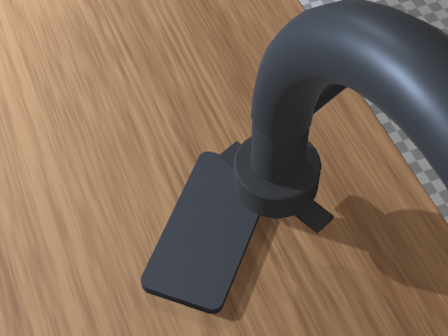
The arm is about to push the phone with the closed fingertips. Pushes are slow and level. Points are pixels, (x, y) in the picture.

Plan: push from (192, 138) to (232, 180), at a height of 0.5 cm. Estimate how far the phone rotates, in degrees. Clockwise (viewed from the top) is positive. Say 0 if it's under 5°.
17
